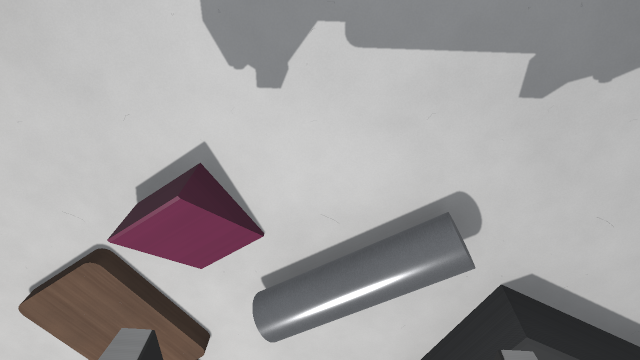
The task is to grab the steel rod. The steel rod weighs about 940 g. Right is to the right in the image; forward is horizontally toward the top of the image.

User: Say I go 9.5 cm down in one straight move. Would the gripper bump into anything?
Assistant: No
